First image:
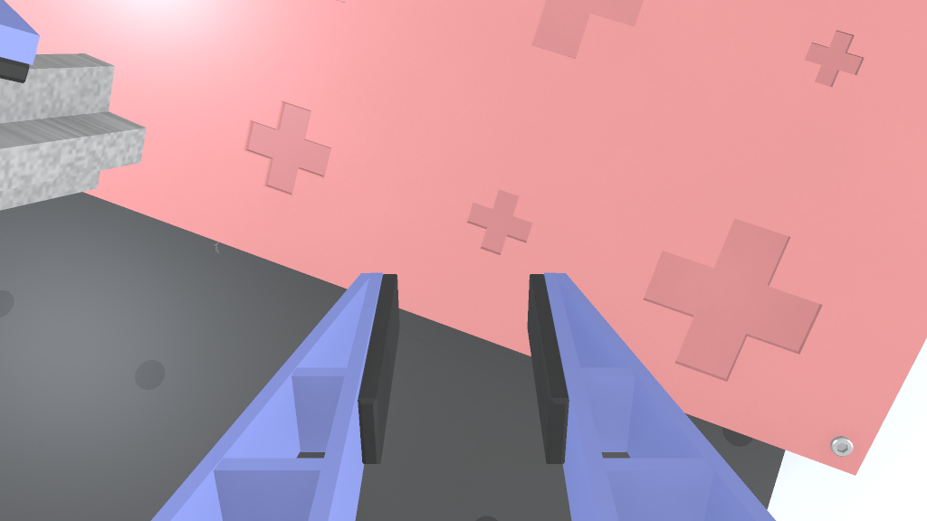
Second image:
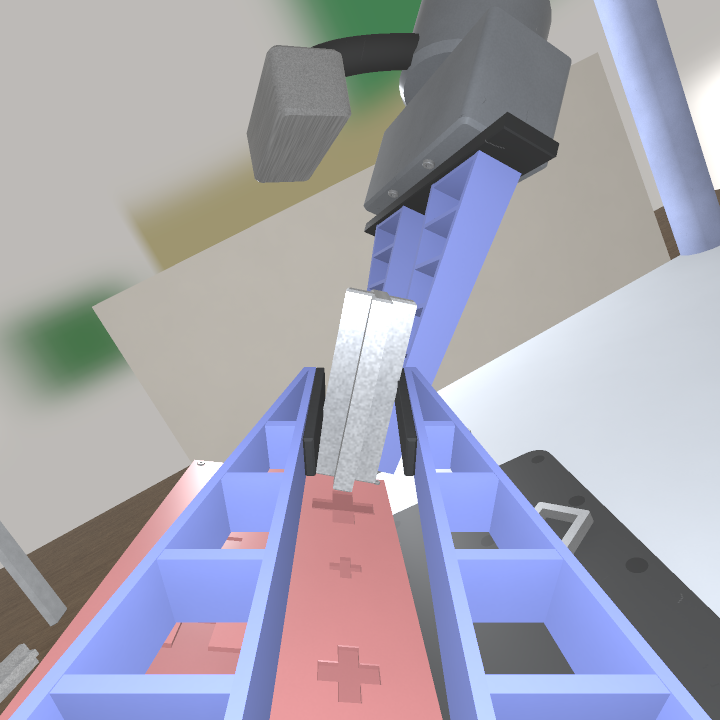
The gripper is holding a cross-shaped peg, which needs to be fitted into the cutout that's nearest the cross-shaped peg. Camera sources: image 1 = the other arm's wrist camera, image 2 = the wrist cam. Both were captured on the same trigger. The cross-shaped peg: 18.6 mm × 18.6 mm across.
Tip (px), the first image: x=94, y=122
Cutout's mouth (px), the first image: x=286, y=149
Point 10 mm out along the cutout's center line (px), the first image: x=266, y=154
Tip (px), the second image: x=343, y=474
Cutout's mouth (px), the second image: x=349, y=672
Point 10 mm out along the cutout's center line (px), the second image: x=353, y=645
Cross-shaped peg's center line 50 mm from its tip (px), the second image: x=378, y=308
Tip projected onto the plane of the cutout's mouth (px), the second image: x=314, y=671
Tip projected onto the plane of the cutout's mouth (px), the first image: x=294, y=101
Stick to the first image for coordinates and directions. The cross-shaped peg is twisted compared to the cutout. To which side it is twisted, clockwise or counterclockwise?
Clockwise
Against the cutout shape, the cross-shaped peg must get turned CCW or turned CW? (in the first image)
CCW
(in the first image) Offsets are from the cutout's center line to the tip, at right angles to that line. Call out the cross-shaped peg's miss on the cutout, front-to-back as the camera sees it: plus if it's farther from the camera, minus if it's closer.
-4.5 mm
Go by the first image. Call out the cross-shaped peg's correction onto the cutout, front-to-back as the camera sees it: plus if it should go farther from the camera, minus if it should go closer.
+4.5 mm
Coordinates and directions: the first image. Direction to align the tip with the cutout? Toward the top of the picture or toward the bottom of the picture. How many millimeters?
Down, 10.4 mm
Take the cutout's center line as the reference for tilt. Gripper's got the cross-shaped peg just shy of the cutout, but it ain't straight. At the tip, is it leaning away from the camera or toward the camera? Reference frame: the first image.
Toward
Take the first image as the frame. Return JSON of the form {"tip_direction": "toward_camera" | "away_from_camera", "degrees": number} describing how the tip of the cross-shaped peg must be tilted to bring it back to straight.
{"tip_direction": "away_from_camera", "degrees": 6}
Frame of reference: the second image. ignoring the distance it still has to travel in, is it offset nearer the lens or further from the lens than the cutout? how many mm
nearer the lens, 2.0 mm
